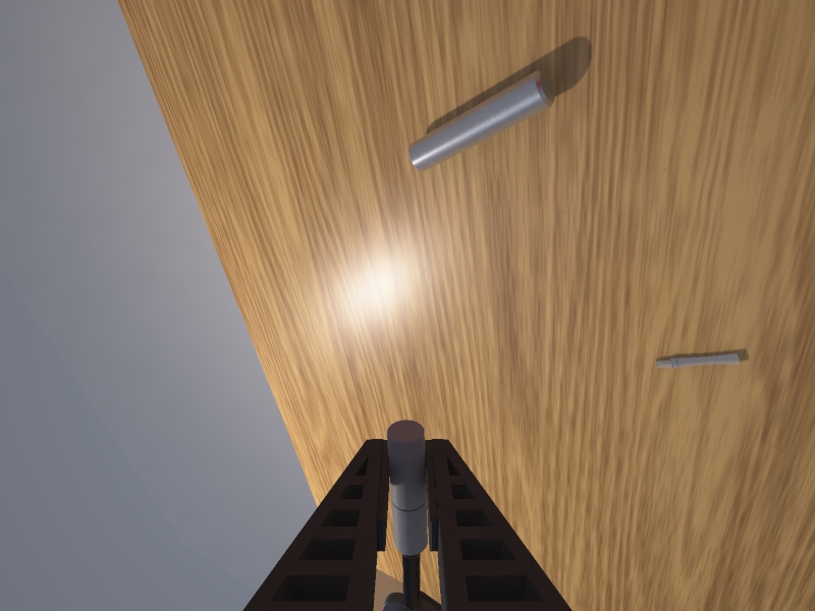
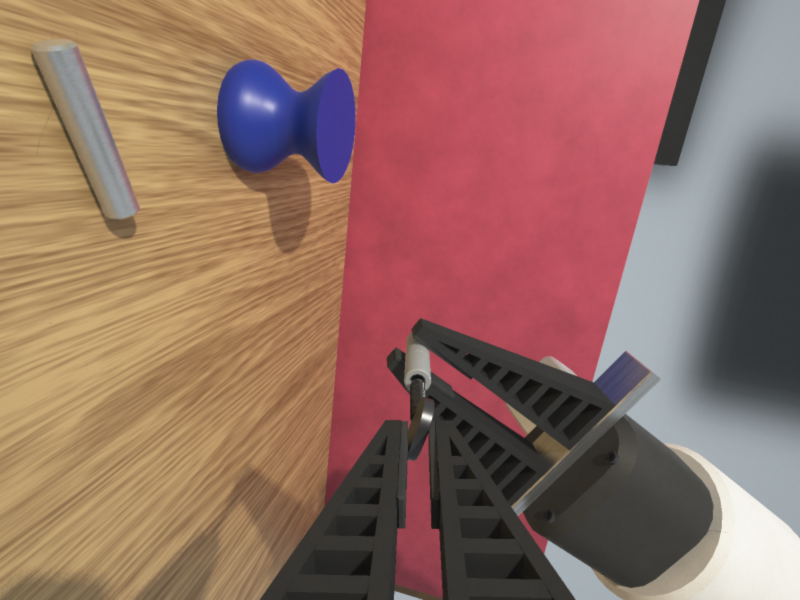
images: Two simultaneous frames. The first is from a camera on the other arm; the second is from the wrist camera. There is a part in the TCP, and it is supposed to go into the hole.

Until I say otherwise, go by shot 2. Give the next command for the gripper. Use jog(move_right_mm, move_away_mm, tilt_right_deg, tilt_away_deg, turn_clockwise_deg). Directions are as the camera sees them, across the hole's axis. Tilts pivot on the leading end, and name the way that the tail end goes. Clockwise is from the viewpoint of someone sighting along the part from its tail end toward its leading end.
jog(0.0, 0.1, -1, 1, 0)

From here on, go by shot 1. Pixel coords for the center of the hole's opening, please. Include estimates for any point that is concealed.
(411, 542)

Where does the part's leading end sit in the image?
(411, 550)

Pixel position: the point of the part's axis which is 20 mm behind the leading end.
(411, 600)

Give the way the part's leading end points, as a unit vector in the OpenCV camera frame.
[-0.01, -0.93, -0.38]

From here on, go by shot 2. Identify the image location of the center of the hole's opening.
(417, 381)

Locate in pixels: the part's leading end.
(417, 385)

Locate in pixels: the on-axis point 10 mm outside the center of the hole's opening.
(417, 396)

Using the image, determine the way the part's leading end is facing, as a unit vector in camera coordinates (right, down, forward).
[0.02, -0.27, 0.96]

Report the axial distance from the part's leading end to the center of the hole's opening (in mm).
3 mm

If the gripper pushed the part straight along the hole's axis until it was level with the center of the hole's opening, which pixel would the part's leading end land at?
(417, 381)

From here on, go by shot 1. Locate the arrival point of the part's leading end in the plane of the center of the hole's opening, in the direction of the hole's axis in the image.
(410, 541)

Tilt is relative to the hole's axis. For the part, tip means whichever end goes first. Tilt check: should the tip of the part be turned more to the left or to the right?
left
